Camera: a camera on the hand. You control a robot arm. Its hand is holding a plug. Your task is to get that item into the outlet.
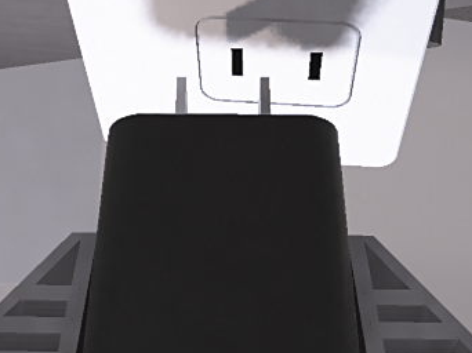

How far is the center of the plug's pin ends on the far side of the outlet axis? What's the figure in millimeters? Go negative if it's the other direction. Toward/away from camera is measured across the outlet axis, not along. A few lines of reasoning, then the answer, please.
Tip at (223, 88), outlet at (275, 64)
Gap along the axis ≈ 7.7 mm
Pushed straight in, it lands at (228, 51)
Its miss has a component of 7.6 px nearer to the camera
Scale that way ≈ 4.17 px/mm
Offset = 7.6 / 4.17 = 1.8 mm
=> -1.8

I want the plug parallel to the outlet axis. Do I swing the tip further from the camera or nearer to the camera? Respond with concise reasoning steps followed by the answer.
Tip at (223, 88)
30 mm back along its center line: (221, 255)
If it were straight, that would be at (199, 257)
The difference has a component of 4.2 px nearer to the camera
At about 3.4 px/mm, that's 4.2 / 3.4 = 1.2 mm
Its rear end leans asin(1.2 / 30) = 2° that way, so its tip points further from the camera
=> nearer

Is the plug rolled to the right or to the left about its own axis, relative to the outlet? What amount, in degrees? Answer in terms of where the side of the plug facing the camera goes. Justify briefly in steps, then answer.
Across its tip, its midline runs from (177, 88) to (268, 88)
Matched to the outlet, that would run from (177, 89) to (268, 87)
So it's rolled about 2° to the right
=> right, 2 deg

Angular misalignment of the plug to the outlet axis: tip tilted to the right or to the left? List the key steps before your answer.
Tip at (223, 88)
30 mm back along its center line: (221, 255)
If it were straight, that would be at (199, 257)
The difference has a component of 21.4 px to the right
At about 7.37 px/mm, that's 21.4 / 7.37 = 2.9 mm
Its rear end leans asin(2.9 / 30) = 6° that way, so its tip points to the left
=> left
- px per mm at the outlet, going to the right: 6.1
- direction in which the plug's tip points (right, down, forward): [0.03, -0.82, 0.57]
